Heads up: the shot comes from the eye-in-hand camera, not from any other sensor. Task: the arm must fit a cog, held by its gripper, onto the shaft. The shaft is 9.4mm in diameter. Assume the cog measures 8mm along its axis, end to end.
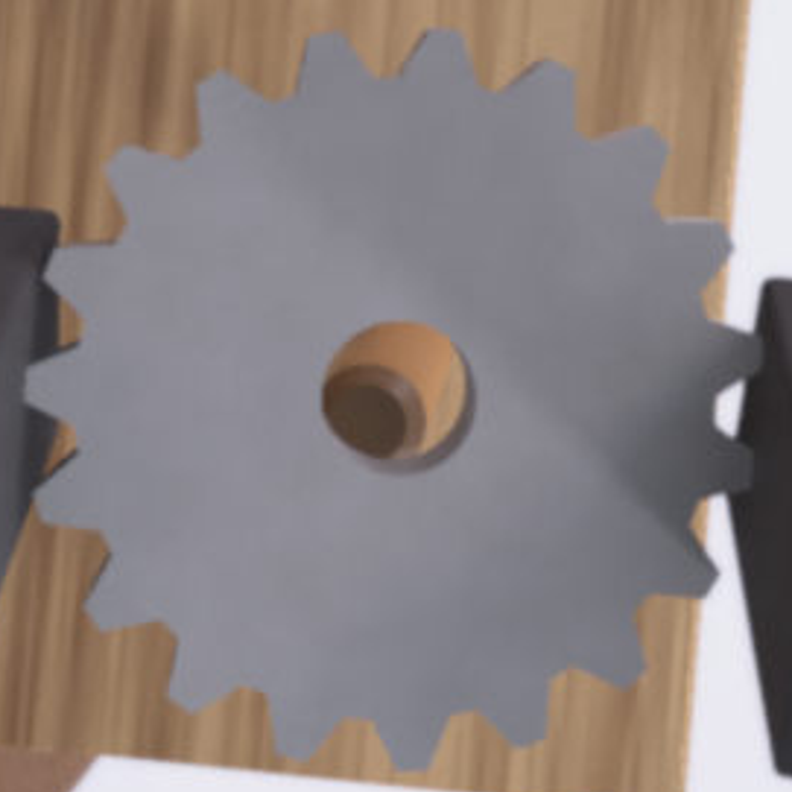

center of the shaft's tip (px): [366, 424]
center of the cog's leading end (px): [391, 385]
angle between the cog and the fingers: 25°
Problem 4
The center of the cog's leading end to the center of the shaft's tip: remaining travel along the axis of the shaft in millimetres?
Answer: Unclear from nearly end-on: probably 0 to 14 mm. A side view would settle it.
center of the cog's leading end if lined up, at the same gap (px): [361, 432]
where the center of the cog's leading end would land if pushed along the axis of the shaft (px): [395, 378]
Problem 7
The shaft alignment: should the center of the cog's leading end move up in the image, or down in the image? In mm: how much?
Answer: down, 4 mm
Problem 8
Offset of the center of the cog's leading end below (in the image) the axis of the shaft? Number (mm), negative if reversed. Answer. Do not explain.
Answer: -4
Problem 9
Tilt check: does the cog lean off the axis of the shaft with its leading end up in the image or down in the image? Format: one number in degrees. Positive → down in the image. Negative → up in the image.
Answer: -1
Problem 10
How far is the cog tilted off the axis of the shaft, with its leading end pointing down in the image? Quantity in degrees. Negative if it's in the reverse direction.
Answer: -1
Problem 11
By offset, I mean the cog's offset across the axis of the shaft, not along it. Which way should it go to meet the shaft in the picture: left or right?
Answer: Left
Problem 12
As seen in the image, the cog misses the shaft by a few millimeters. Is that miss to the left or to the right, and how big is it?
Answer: To the right, 2 mm
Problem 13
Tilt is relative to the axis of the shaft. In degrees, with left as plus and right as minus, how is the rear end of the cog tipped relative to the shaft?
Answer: -8°
